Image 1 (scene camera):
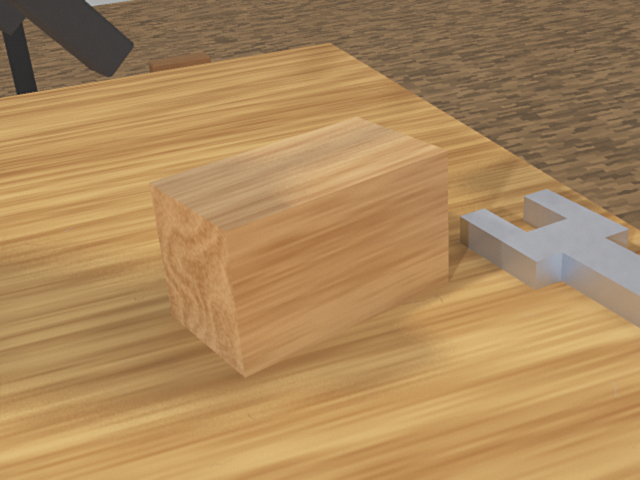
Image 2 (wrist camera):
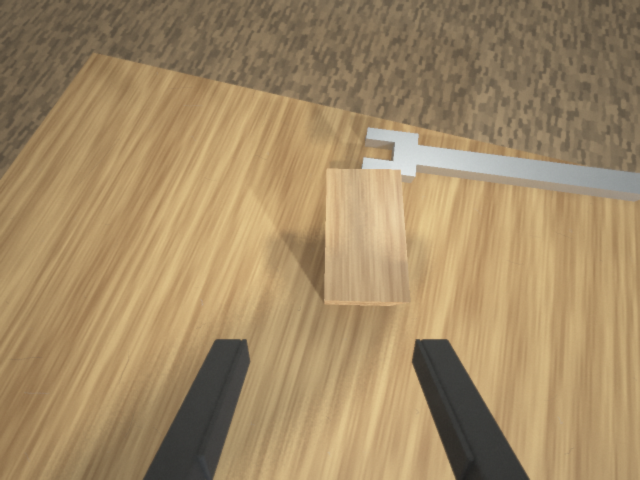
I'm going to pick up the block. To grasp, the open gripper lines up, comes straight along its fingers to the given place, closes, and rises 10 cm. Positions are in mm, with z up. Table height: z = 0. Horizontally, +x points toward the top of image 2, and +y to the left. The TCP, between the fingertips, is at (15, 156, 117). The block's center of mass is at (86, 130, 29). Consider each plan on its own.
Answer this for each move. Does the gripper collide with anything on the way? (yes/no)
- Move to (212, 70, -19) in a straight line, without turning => yes
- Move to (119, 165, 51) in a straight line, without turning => yes
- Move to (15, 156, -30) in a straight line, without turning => yes
